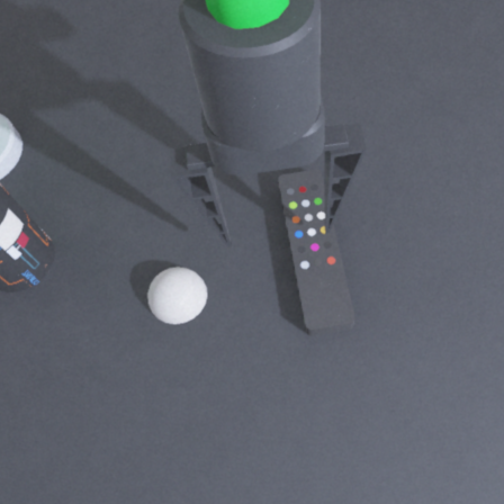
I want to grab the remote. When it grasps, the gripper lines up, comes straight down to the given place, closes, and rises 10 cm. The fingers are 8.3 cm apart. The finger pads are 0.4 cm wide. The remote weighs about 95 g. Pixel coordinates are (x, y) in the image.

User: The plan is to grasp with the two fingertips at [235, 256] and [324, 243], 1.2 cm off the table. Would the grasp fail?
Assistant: Yes
